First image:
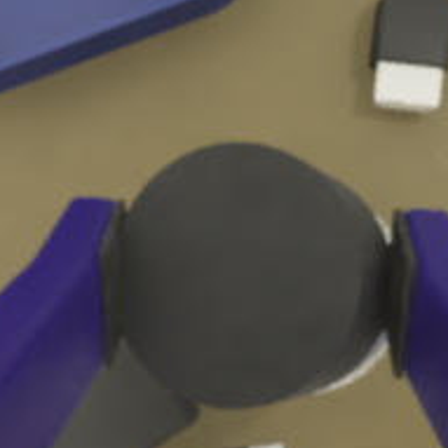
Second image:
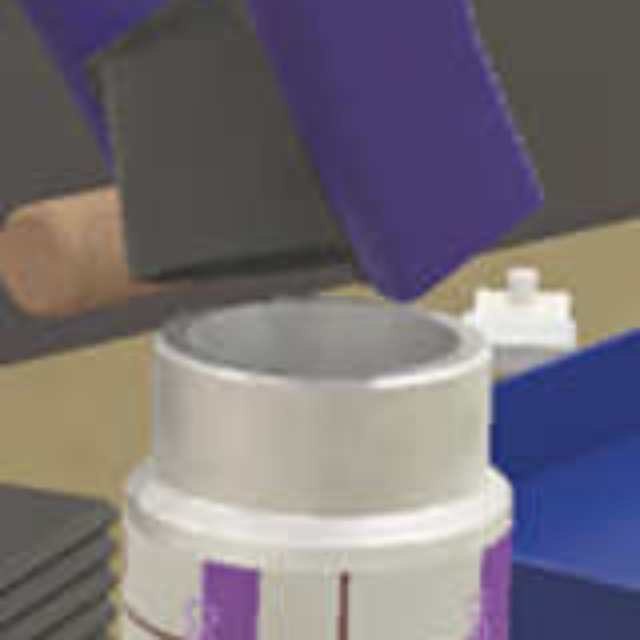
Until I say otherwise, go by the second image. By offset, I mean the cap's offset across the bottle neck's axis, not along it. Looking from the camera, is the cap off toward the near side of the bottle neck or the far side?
Far side
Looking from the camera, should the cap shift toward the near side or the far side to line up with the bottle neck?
Near side
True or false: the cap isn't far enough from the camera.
False
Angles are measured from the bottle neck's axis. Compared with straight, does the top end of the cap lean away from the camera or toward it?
away
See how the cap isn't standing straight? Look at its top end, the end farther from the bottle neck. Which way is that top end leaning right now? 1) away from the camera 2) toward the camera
1
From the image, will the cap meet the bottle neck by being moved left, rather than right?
No
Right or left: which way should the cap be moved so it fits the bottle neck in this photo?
right
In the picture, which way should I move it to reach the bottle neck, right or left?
right
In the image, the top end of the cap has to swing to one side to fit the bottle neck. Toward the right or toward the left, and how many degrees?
Toward the right, 9.1°
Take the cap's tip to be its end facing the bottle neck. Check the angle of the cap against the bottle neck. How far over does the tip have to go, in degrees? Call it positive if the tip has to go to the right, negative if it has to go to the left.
-9.1°
